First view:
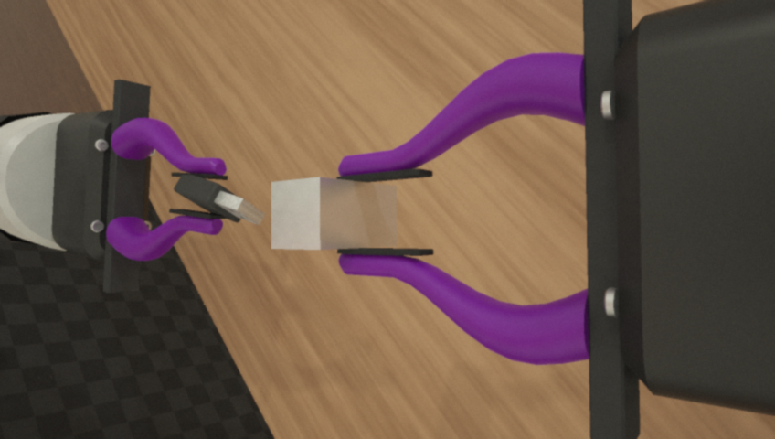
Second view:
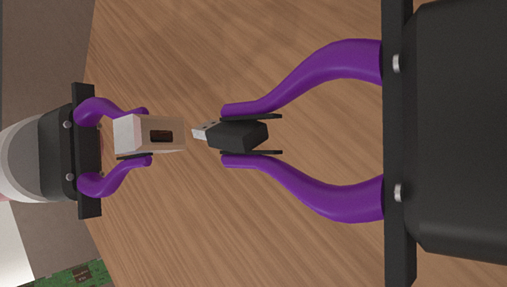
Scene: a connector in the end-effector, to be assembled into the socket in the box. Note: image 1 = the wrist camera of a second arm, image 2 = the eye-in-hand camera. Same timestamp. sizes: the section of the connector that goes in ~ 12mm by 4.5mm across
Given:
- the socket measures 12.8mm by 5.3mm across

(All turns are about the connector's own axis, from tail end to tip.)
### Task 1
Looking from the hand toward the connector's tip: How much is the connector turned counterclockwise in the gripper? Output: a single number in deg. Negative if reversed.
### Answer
25

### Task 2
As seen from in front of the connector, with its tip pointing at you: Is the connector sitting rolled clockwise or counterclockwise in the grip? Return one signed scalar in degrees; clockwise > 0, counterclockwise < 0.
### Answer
25

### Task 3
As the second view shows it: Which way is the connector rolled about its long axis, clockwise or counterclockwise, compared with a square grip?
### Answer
counterclockwise
